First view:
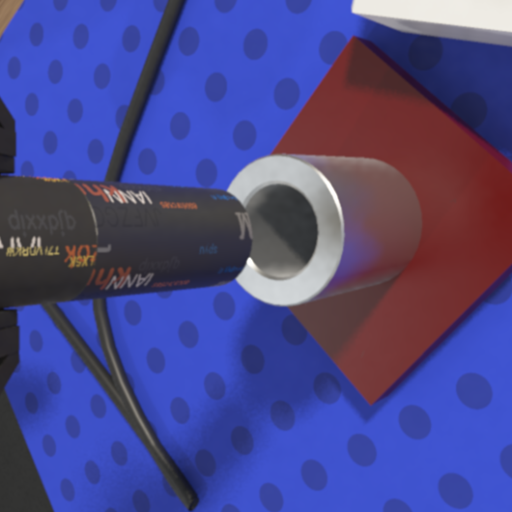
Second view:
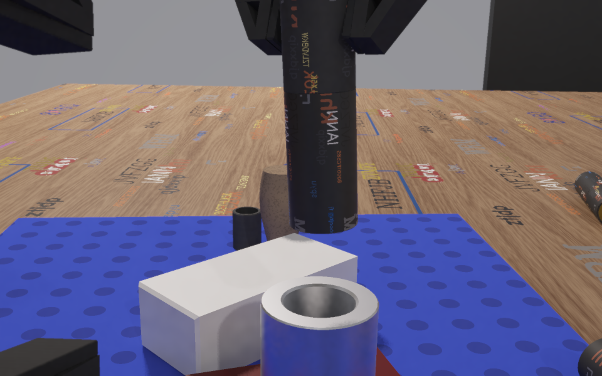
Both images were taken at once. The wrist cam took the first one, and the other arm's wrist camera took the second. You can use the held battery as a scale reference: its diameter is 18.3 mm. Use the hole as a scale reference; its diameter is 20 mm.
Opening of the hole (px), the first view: (276,230)
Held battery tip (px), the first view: (215,237)
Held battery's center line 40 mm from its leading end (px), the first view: (31,240)
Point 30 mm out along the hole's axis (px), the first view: (179,240)
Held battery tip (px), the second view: (323,223)
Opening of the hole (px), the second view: (319,299)
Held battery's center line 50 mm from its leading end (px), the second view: (318,31)
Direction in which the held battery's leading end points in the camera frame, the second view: [0.04, 0.97, 0.26]
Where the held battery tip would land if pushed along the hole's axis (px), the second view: (321,298)
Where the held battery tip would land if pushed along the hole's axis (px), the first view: (281,230)
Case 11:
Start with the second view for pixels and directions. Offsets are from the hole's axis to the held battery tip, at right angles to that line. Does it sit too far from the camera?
Yes.
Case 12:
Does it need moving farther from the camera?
No.
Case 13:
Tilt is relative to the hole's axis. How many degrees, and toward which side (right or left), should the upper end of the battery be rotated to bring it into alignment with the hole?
3° to the right
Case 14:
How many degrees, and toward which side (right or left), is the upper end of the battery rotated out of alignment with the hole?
3° to the left
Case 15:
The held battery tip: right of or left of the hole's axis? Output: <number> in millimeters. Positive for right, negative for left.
+0.6
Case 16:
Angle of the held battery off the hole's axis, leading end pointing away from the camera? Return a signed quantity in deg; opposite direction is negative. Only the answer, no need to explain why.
-1
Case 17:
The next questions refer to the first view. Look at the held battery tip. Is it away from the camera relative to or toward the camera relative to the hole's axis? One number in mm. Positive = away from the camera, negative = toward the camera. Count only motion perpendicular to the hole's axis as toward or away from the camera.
-1.3
